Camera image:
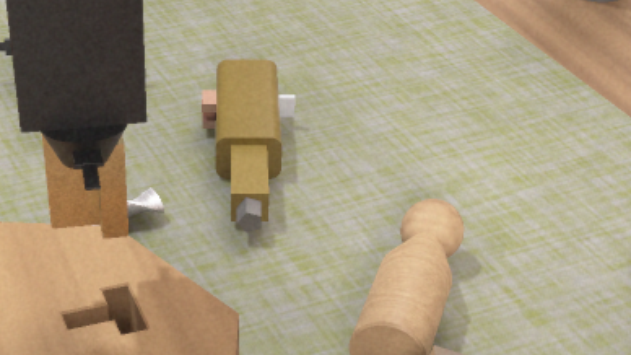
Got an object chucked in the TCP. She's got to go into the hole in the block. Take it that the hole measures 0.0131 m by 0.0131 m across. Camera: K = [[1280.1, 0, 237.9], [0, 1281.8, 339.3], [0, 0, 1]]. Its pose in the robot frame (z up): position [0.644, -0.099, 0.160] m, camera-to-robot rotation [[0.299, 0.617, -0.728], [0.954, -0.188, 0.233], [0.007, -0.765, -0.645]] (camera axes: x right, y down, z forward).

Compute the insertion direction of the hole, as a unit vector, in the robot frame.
[0.00, 0.00, -1.00]

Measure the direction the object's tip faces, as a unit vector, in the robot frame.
[-0.04, 0.00, -1.00]

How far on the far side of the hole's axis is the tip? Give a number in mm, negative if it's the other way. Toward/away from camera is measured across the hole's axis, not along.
6.4

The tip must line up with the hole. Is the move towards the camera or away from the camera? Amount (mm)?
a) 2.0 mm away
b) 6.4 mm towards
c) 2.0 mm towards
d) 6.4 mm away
b

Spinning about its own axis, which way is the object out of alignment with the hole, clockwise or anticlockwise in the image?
It's out clockwise.

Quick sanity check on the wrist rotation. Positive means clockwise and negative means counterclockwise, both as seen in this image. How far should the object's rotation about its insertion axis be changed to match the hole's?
-9°

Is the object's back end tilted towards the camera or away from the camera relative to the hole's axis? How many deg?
2° towards

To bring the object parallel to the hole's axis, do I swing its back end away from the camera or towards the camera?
Away

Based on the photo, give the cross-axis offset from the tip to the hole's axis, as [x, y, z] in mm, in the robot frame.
[6.5, -0.1, 0.0]

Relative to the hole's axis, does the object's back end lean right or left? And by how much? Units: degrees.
0°

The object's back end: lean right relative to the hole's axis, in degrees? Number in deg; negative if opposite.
0
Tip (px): (87, 218)
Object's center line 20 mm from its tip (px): (80, 118)
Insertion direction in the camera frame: [-0.01, 0.76, 0.64]
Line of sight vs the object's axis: 53°
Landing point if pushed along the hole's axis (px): (93, 290)
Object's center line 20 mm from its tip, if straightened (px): (79, 116)
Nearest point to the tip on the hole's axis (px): (95, 240)
